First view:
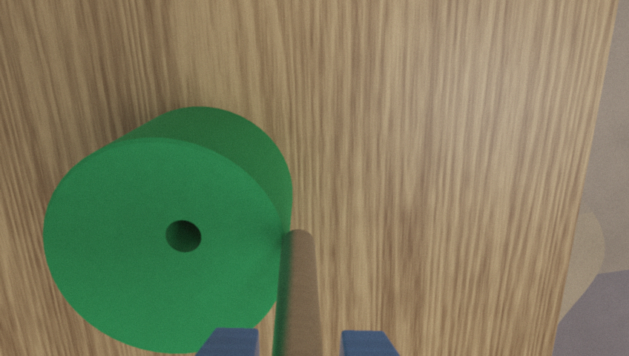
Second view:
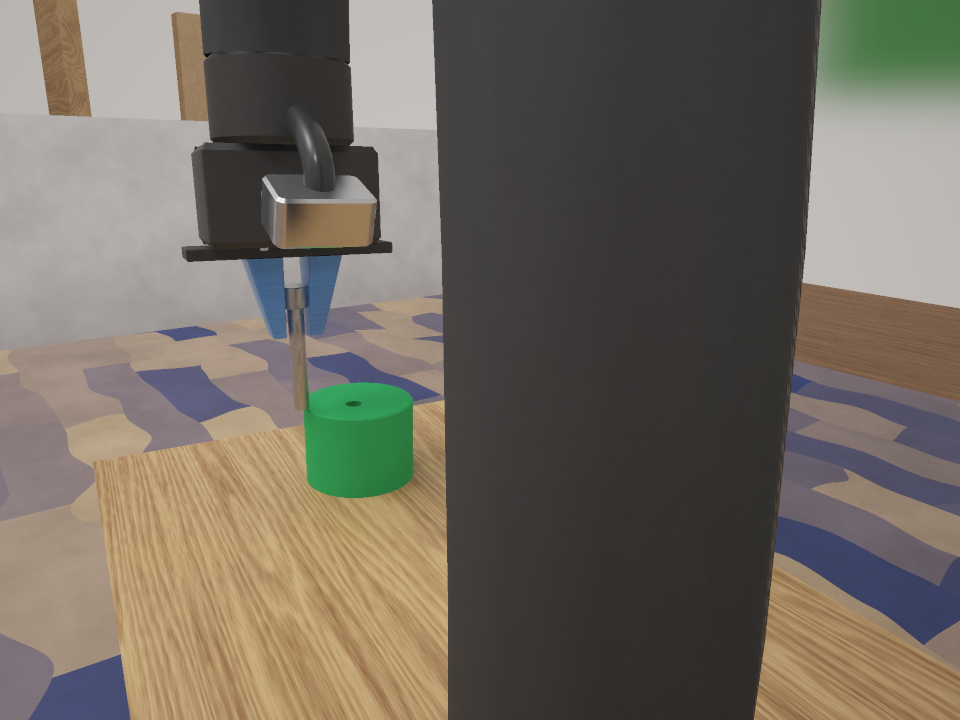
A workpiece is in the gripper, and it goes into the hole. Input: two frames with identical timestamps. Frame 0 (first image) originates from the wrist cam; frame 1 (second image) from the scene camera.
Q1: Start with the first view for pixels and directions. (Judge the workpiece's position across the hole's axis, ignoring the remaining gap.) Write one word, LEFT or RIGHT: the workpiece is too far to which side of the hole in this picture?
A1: RIGHT

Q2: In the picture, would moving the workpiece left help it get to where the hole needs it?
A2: Yes
